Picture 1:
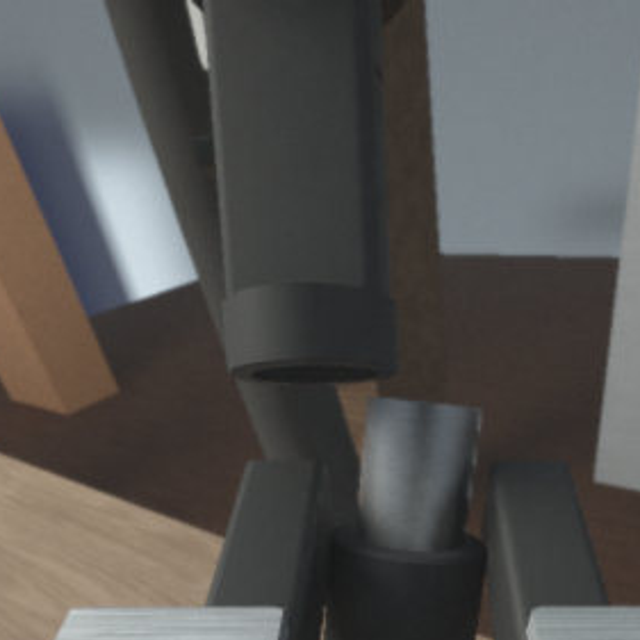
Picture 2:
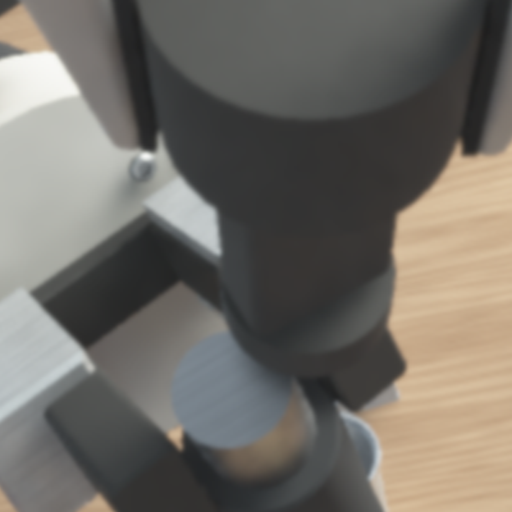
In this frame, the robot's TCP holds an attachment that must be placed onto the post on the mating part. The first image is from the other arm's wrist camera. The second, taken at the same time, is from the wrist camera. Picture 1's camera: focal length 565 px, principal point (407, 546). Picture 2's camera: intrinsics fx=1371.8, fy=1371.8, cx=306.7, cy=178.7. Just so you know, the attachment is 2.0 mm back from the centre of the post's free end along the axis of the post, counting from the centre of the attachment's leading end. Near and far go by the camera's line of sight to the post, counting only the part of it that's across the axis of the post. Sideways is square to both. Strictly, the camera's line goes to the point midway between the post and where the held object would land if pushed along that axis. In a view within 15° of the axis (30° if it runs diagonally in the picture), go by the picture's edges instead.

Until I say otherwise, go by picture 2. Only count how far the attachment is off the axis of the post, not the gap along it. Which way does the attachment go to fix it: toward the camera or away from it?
Toward the camera, 6 mm.
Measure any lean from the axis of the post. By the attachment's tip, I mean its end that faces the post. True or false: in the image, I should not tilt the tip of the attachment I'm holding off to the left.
True
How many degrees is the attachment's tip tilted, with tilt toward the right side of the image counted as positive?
-9°
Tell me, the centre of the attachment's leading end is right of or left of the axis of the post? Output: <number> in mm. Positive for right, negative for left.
14
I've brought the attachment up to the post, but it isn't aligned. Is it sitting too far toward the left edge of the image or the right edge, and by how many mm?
The right edge, 14 mm
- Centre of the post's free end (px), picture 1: (424, 402)
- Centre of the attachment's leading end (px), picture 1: (315, 375)
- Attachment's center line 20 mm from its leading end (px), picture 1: (306, 213)
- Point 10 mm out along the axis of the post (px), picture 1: (433, 326)
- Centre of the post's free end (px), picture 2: (231, 387)
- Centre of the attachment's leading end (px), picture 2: (307, 297)
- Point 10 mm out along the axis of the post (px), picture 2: (214, 360)
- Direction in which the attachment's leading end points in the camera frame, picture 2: [-0.01, 0.49, 0.87]
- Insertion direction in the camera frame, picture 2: [0.16, 0.47, 0.87]
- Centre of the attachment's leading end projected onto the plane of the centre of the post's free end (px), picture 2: (309, 303)
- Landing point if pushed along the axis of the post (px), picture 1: (314, 390)
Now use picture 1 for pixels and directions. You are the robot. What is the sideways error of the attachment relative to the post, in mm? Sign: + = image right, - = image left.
-15 mm
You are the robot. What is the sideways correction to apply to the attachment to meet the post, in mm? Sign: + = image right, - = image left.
+15 mm
